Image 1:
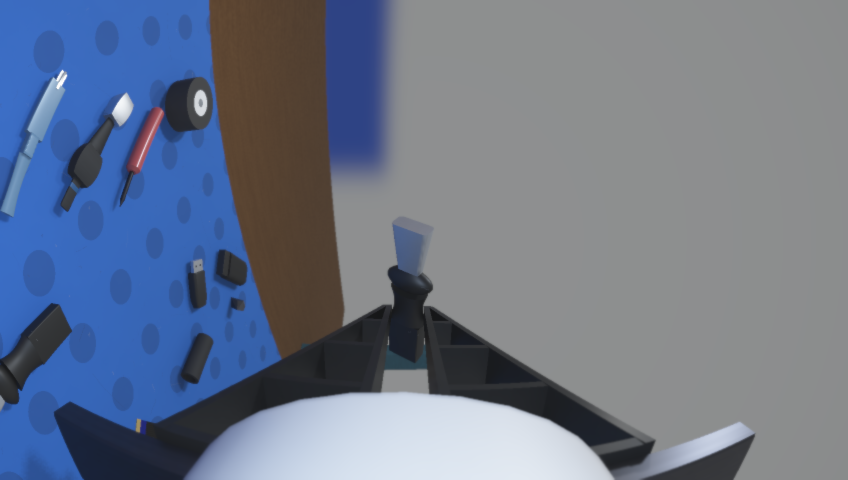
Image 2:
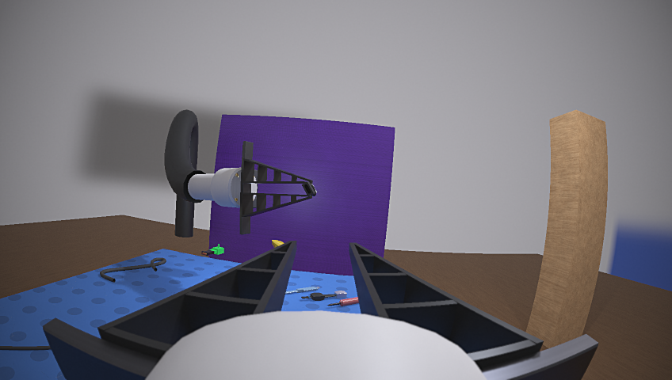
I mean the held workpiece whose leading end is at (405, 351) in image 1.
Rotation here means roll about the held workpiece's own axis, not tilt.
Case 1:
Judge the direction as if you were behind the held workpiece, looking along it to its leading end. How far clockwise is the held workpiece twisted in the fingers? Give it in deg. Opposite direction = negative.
30.3
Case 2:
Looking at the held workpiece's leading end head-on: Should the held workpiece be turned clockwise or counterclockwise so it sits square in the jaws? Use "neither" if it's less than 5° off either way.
clockwise
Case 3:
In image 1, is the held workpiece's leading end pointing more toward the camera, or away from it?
away
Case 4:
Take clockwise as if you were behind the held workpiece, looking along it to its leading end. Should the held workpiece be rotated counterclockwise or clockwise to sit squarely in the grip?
counterclockwise
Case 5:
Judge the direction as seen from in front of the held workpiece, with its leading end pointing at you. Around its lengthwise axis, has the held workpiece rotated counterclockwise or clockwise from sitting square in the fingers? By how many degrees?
30.3° counterclockwise
